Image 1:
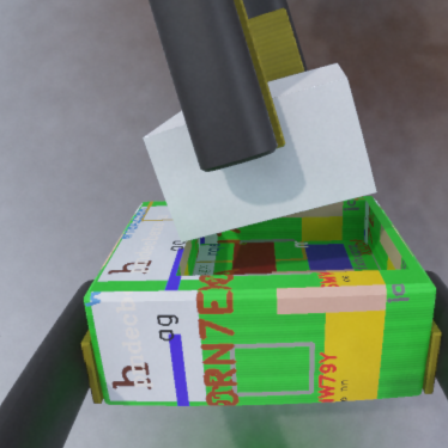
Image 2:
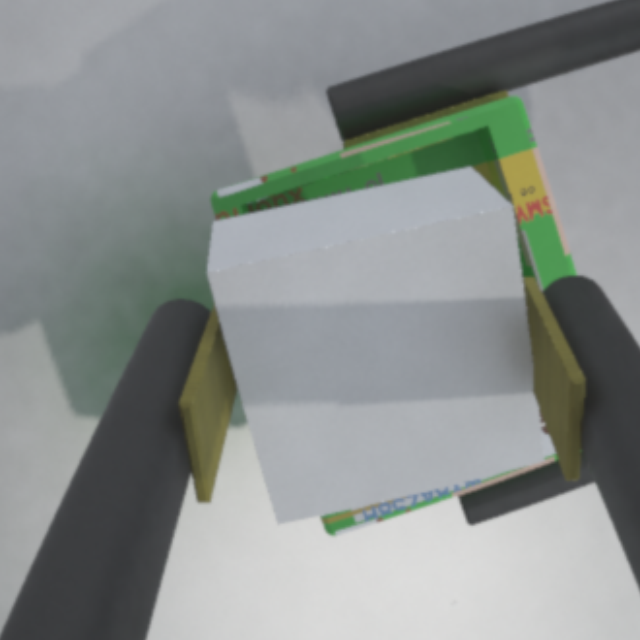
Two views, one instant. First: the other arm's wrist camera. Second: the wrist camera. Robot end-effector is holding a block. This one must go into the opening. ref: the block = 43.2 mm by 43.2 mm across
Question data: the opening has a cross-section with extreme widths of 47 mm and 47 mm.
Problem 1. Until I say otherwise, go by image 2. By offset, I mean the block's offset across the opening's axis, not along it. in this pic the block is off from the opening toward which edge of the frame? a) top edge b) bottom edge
b

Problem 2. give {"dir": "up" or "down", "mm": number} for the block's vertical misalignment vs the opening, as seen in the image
{"dir": "down", "mm": 3.3}
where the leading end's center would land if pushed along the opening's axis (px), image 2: (364, 307)
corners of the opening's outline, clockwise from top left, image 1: (197, 203), (365, 199), (409, 269), (175, 276)

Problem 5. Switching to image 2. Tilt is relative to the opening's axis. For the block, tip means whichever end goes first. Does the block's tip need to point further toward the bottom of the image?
Yes

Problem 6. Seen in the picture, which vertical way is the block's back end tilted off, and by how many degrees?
Down, 15°
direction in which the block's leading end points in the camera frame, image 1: [0.28, 0.89, 0.35]
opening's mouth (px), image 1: (287, 231)

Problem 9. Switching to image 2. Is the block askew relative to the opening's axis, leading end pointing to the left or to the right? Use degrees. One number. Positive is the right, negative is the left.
-4
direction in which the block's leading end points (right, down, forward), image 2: [-0.15, -0.25, 0.96]
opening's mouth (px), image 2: (405, 289)
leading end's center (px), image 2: (367, 313)
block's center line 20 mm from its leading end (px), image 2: (384, 364)

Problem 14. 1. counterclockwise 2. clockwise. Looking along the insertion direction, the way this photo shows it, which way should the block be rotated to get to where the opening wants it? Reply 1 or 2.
1

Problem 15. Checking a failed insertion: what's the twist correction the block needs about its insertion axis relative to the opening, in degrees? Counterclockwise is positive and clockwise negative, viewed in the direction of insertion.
6°

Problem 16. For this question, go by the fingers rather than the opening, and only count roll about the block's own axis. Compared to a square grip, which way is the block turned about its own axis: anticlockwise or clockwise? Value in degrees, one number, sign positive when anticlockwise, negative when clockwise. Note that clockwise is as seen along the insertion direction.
7
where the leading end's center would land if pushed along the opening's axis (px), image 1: (282, 219)

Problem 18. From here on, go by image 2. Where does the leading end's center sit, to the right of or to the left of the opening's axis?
left

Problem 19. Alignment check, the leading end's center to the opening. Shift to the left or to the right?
right
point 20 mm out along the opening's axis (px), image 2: (419, 301)
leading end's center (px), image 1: (281, 187)
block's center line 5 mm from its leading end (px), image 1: (276, 169)
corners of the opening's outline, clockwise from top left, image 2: (240, 205), (488, 125), (563, 366), (323, 449)

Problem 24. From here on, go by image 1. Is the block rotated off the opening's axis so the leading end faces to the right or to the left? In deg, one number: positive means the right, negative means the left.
16

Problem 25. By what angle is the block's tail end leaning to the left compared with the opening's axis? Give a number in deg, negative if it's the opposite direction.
16
